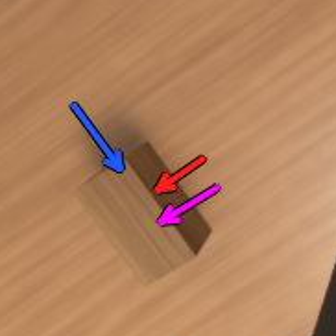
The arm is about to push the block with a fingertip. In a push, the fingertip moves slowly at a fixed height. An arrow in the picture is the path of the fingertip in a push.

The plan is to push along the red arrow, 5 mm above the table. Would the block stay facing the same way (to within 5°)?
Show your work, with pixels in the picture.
The push goes from (203, 158) to (157, 189).
In the picture, it goes mostly left.
The center of mass is at (146, 212). Projected to the push's height, it's at (153, 204).
The push's line passes above the center of mass.
Pushing left, above the center of mass, turns it counterclockwise.
Answer: No.
